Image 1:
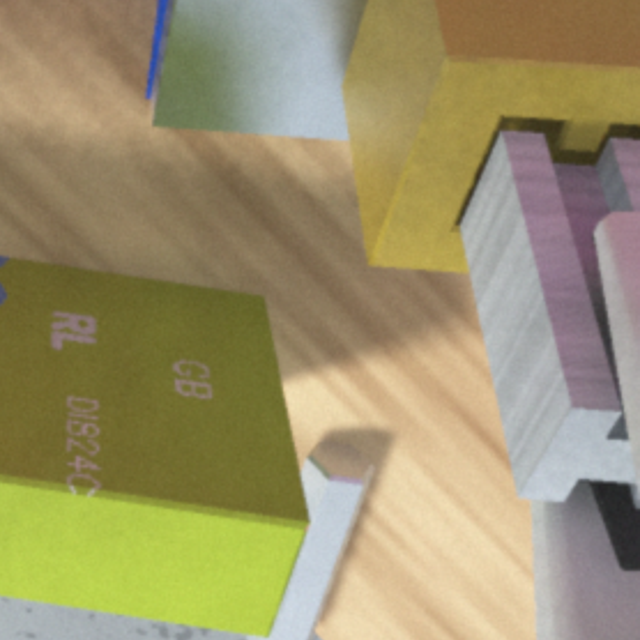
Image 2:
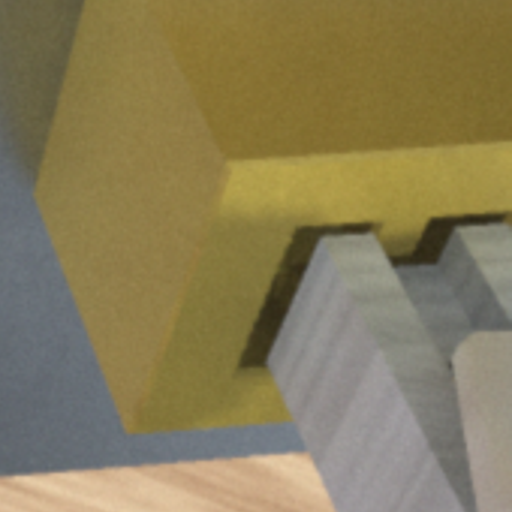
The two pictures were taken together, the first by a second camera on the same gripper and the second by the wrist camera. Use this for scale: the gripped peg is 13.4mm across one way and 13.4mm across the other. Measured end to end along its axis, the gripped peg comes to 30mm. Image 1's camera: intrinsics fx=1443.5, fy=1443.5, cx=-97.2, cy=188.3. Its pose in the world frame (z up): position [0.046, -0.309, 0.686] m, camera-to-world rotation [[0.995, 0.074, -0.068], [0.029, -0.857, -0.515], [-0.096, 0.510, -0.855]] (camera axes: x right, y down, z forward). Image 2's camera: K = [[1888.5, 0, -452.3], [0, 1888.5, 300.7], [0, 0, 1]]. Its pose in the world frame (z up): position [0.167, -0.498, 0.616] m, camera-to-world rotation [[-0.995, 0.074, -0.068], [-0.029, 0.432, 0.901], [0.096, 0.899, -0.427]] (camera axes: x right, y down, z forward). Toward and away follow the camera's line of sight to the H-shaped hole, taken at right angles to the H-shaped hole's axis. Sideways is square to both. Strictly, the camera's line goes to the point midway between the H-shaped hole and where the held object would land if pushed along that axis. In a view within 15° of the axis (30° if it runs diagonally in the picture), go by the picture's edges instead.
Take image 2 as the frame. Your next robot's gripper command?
Shift the gripped peg 0.8 mm left. Then slide it straight in.

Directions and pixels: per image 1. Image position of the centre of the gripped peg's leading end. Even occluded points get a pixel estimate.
(552, 185)

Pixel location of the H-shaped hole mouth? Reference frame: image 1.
(561, 182)

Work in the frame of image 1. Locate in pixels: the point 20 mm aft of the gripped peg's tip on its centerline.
(600, 358)

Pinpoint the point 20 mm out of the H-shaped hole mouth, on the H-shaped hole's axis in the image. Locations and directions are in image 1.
(610, 354)

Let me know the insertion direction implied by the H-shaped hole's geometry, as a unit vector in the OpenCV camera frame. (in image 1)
[0.10, -0.73, 0.67]

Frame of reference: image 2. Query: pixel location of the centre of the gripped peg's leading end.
(382, 295)

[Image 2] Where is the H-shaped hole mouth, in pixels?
(369, 297)

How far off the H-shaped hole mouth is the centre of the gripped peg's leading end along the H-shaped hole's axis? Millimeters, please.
0.2 mm

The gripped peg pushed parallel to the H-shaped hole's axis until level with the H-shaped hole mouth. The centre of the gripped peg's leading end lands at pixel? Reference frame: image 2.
(381, 293)

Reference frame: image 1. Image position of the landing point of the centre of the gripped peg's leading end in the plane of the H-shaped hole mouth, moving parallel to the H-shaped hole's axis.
(552, 184)
